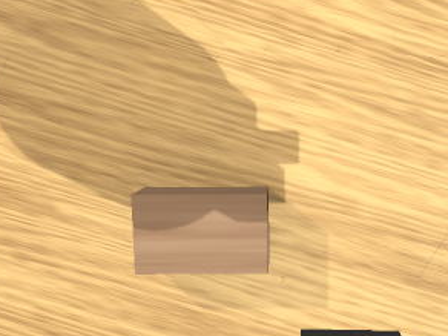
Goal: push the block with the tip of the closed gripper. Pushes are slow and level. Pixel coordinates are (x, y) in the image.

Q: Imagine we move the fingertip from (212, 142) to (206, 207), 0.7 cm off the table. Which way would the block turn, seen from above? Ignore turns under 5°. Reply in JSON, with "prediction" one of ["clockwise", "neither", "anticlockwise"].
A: {"prediction": "neither"}
